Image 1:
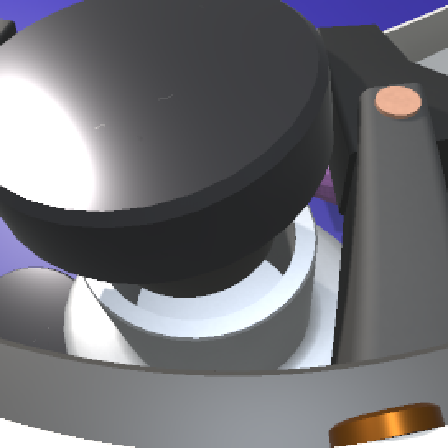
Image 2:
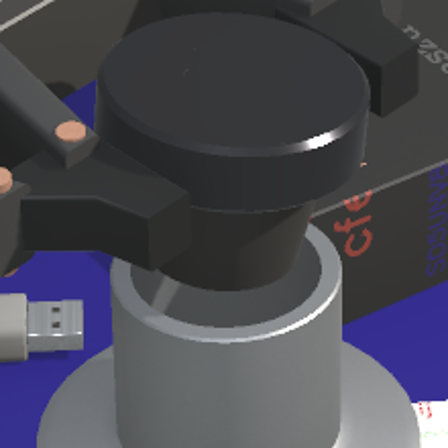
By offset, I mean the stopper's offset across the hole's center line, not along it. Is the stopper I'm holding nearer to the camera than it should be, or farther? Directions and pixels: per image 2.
It's farther than it should be.
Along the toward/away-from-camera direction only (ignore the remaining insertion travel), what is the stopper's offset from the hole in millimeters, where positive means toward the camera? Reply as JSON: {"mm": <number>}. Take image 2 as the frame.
{"mm": -0.7}
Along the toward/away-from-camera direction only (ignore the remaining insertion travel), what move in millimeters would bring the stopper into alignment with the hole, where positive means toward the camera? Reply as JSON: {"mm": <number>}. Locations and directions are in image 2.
{"mm": 0.7}
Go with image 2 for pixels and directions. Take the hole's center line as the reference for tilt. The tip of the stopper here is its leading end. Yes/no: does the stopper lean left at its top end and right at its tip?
no
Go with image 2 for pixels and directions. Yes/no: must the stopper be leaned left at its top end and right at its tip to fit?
yes
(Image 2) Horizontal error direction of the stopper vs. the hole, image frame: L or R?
L
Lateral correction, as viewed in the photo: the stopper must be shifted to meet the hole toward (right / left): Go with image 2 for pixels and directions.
Right
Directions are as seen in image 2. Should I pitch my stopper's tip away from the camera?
Yes.
